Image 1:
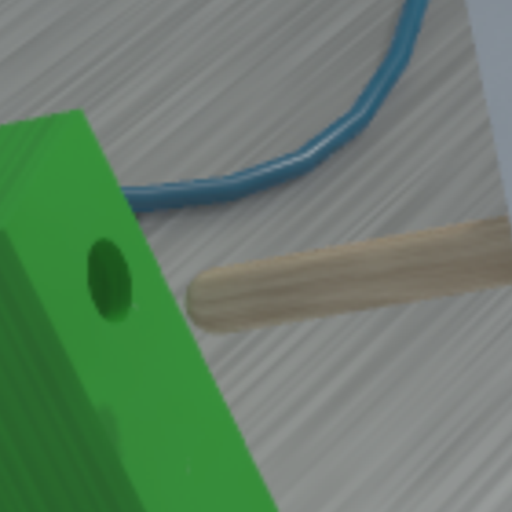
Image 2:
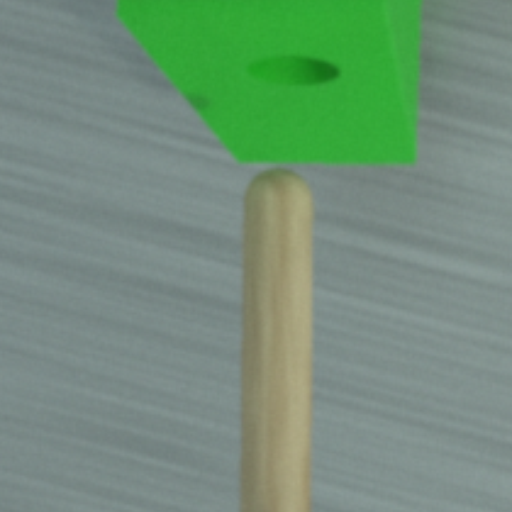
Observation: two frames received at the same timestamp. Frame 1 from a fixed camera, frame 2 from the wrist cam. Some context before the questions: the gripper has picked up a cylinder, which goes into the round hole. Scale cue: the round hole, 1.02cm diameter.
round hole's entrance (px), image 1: (109, 281)
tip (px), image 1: (189, 306)
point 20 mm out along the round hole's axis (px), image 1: (256, 254)
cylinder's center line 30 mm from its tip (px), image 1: (422, 265)
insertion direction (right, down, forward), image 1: [-0.83, 0.25, 0.51]
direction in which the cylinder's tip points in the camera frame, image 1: [-0.84, 0.25, 0.48]
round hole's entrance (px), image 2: (293, 71)
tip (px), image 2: (278, 168)
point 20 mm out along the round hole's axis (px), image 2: (285, 254)
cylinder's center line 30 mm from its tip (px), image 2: (276, 440)
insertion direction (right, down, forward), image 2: [0.04, -1.00, 0.09]
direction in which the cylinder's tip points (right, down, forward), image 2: [0.01, -1.00, 0.07]
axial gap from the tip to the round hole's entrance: 9.8 mm
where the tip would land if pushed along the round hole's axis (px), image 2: (281, 82)
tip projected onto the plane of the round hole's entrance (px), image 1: (118, 318)

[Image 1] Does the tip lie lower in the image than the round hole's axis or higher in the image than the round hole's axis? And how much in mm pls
lower, 4.5 mm

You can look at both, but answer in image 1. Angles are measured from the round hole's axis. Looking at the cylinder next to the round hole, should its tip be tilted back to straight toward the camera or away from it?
Its tip should be tilted back away from the camera.
